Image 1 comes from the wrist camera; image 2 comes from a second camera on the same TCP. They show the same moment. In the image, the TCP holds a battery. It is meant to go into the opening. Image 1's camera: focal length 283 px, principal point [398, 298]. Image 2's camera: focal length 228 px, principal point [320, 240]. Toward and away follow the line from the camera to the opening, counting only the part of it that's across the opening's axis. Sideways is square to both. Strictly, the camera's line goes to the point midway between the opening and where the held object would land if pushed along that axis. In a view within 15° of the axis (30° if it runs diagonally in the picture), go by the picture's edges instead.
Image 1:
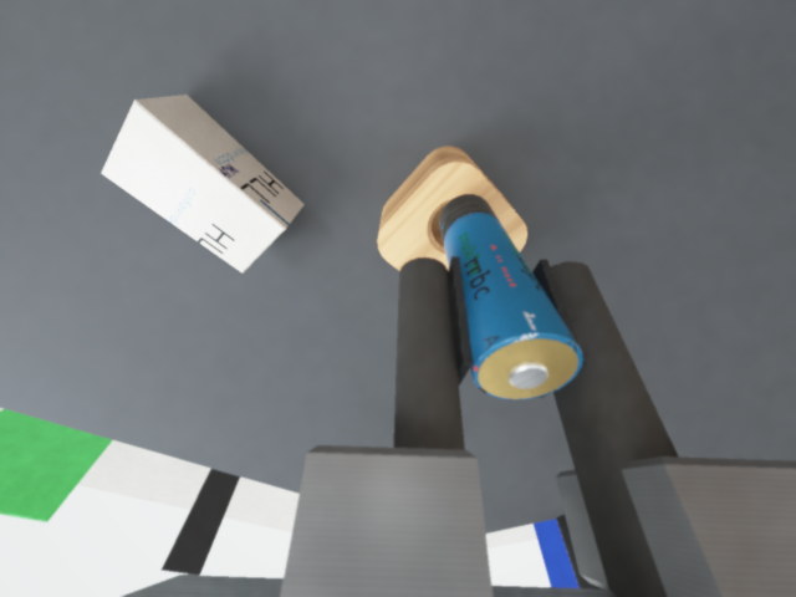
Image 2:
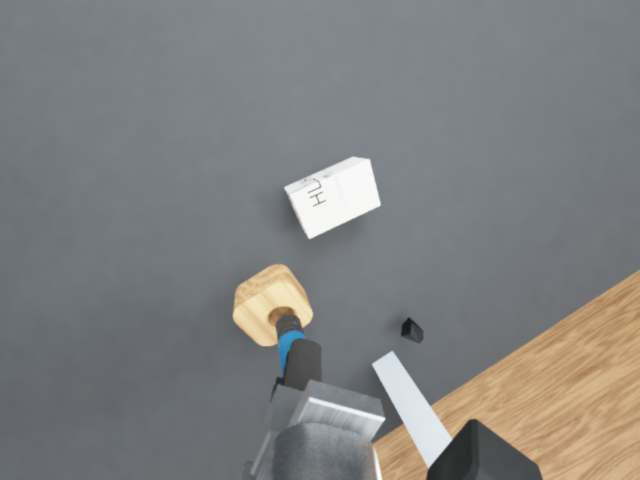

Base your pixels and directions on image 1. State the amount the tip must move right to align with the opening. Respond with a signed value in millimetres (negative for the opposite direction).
-3.2

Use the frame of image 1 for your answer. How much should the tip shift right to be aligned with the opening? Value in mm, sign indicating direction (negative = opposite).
-3.2

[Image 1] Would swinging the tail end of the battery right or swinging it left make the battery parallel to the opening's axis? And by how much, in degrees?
0°

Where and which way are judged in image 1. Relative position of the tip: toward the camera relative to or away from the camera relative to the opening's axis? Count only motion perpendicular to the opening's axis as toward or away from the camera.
Toward
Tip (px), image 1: [465, 219]
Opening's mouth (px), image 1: [458, 228]
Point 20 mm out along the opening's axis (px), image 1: [467, 255]
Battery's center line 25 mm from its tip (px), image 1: [479, 255]
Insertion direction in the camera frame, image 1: [0.02, -0.62, 0.78]
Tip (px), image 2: [288, 324]
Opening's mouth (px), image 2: [281, 318]
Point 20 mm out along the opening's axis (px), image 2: [285, 340]
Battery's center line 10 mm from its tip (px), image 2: [290, 334]
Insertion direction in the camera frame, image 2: [-0.27, -0.39, 0.88]
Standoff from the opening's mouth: 3.3 mm
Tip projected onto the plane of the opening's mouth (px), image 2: [287, 320]
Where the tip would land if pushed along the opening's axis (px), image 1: [463, 216]

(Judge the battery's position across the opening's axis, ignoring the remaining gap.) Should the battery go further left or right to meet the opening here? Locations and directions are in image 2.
left
